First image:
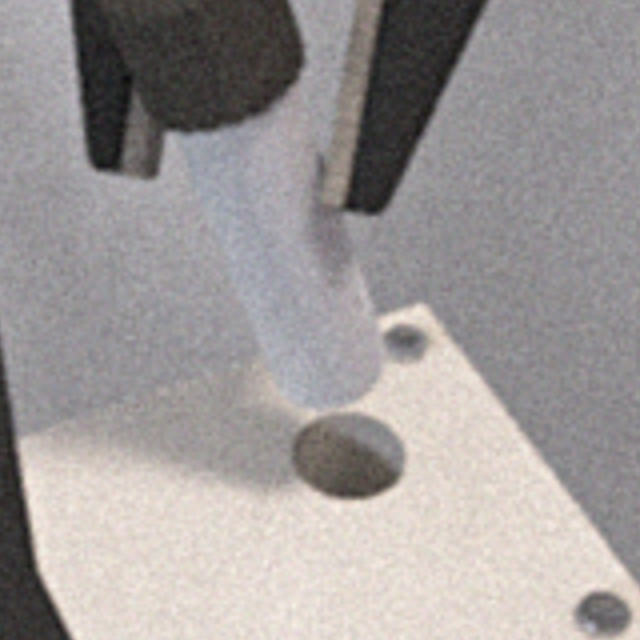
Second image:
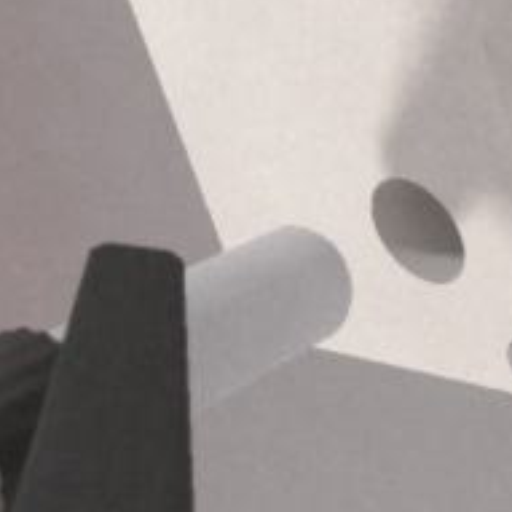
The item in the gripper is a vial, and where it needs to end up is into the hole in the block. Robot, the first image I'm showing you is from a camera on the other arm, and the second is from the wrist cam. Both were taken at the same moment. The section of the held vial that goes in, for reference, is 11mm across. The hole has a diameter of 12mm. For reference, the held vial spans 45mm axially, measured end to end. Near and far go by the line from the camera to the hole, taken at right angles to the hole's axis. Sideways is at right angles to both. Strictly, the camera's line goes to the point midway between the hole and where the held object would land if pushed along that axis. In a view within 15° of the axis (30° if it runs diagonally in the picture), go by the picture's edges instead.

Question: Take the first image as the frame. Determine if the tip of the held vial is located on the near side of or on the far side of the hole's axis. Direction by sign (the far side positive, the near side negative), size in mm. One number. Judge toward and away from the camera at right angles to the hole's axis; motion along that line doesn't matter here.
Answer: -1.8
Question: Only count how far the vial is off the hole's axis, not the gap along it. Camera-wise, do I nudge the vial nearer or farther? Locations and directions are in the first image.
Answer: farther
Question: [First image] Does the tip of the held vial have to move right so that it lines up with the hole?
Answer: Yes
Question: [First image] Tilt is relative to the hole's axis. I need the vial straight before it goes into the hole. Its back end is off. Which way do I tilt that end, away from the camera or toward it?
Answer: Toward the camera.
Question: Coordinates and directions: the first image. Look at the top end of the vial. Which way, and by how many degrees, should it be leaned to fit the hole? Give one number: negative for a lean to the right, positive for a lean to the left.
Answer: -20°
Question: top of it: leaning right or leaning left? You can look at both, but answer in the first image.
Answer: left
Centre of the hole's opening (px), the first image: (348, 455)
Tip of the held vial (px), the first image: (333, 373)
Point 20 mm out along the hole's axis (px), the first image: (366, 320)
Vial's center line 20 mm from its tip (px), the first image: (274, 214)
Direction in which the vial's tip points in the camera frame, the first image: [0.35, 0.63, 0.69]
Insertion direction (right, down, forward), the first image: [0.03, 0.60, 0.80]
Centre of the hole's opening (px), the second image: (416, 231)
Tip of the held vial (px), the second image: (307, 280)
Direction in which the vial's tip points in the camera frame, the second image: [0.52, -0.21, 0.83]
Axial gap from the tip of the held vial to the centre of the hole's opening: 14.2 mm
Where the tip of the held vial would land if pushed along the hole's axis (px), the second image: (406, 204)
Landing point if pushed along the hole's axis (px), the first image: (323, 466)
